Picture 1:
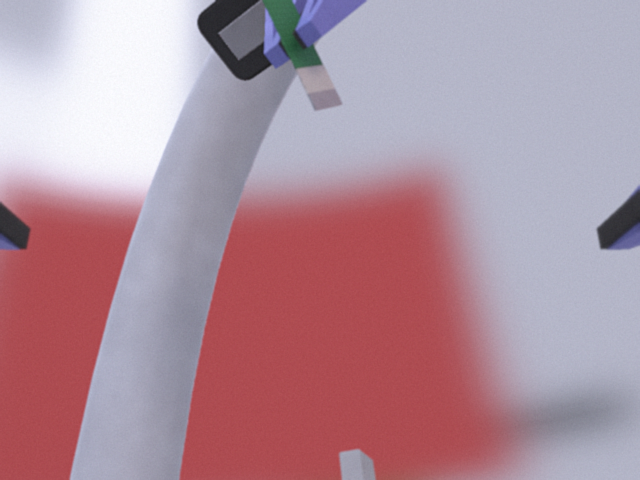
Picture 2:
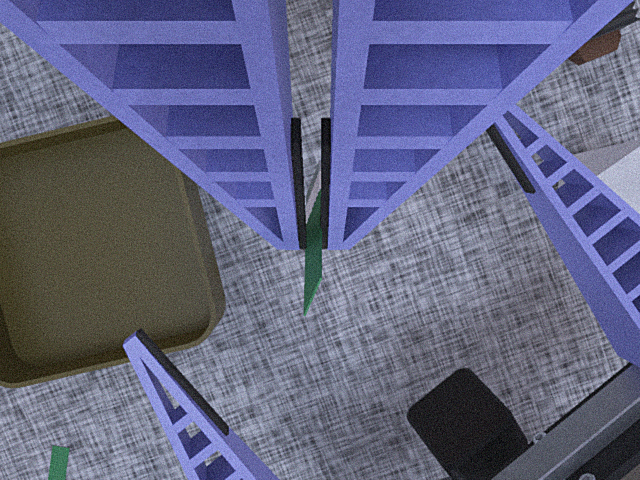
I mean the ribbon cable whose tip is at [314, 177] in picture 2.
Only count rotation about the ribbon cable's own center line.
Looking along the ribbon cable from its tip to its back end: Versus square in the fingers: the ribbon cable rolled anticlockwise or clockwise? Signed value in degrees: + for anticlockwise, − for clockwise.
18
